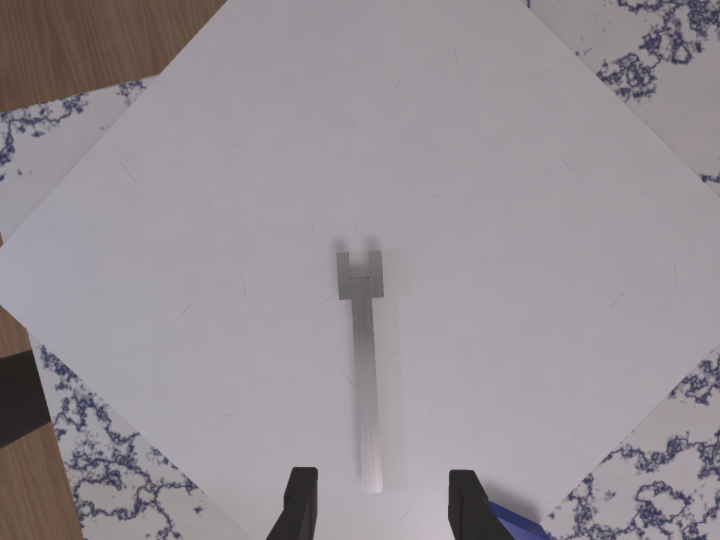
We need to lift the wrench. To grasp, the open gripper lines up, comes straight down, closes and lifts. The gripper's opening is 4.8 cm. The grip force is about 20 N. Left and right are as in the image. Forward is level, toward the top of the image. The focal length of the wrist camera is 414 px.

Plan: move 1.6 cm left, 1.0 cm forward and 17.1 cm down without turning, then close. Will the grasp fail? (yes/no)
no
